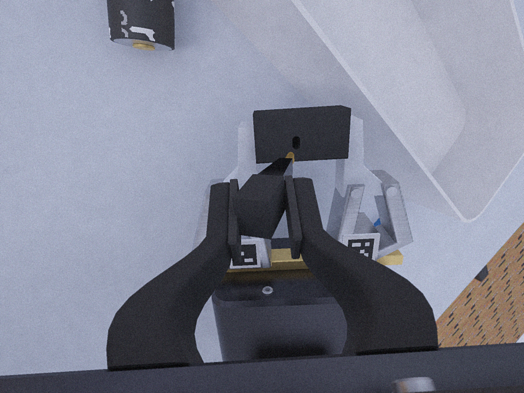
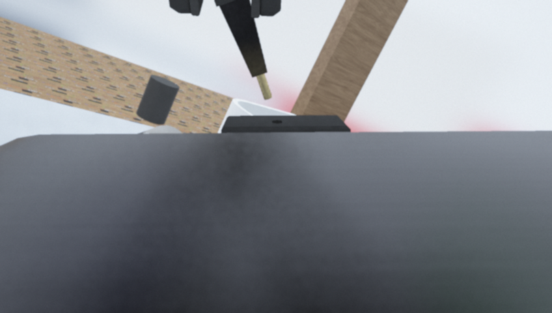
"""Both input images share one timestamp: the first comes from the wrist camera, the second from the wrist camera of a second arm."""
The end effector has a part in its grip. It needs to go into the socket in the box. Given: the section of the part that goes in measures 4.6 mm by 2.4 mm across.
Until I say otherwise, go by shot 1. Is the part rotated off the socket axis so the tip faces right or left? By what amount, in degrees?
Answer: 18° right
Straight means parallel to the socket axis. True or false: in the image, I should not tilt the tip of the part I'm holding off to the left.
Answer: False
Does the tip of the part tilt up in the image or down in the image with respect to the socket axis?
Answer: Up
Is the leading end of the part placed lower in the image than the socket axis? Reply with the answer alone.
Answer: Yes
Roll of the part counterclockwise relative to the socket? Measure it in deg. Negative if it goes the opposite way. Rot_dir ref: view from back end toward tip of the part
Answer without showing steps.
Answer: 0
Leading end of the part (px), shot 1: (291, 157)
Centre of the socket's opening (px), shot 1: (296, 142)
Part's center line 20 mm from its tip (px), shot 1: (276, 181)
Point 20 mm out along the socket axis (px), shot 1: (302, 155)
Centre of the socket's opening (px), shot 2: (277, 121)
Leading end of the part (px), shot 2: (268, 97)
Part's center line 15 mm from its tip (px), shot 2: (250, 46)
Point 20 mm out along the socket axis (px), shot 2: (277, 53)
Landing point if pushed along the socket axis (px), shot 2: (268, 124)
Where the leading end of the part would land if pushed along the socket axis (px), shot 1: (289, 152)
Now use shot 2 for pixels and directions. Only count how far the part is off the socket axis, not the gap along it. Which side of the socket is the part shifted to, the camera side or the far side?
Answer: The camera side, 3.8 mm.
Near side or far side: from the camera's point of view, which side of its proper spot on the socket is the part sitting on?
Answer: Near side
